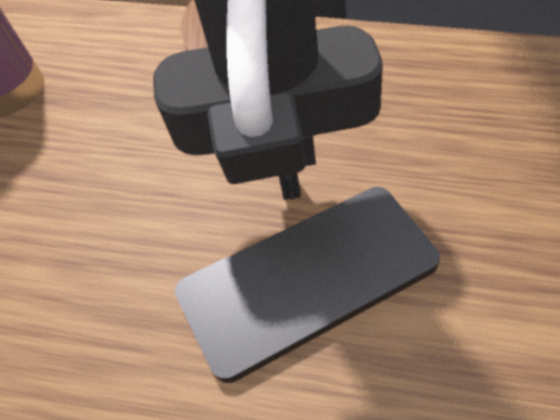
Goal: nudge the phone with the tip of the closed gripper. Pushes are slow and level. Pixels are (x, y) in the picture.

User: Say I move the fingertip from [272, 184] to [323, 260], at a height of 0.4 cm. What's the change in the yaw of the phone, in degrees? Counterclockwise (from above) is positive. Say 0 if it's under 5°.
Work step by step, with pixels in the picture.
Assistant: In the picture, it goes mostly down.
The center of mass is at [309, 276].
The push's line passes right of the center of mass.
Pushing down, right of the center of mass, turns it clockwise.
Answer: -21
